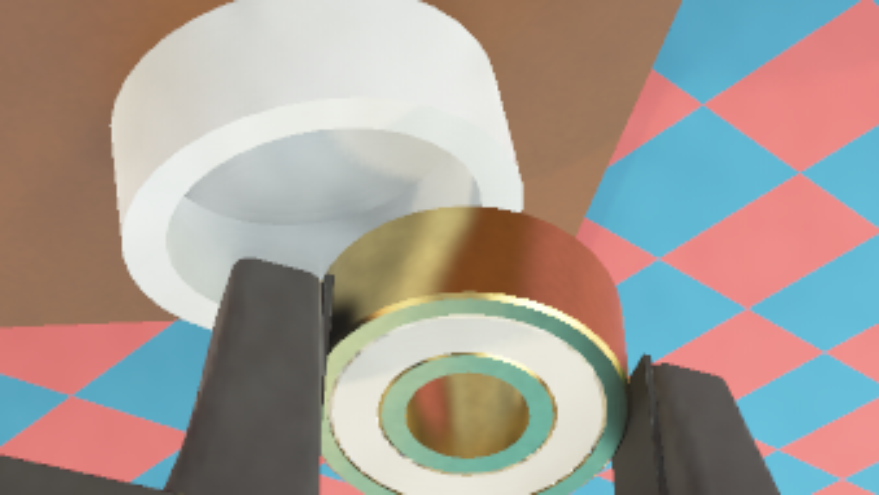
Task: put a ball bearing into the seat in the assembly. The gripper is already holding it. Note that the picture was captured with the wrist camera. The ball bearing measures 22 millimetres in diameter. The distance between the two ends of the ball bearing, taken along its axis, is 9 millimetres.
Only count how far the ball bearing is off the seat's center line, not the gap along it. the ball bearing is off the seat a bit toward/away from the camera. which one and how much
away, 4 mm

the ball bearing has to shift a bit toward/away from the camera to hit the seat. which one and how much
toward, 4 mm

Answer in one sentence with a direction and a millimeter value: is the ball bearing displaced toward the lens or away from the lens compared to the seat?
It is displaced 4 mm away from the lens.

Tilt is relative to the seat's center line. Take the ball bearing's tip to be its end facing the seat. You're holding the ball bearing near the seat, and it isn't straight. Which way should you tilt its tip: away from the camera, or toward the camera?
toward

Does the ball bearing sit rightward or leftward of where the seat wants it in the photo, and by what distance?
Rightward, 8 mm

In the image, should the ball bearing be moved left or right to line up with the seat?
Left

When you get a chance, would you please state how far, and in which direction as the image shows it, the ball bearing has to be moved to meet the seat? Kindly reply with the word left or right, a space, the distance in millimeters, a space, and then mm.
left 8 mm

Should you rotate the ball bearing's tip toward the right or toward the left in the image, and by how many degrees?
Toward the left, 9.2°

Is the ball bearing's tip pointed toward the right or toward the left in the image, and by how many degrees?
Toward the right, 9.2°

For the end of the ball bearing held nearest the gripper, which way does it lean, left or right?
left
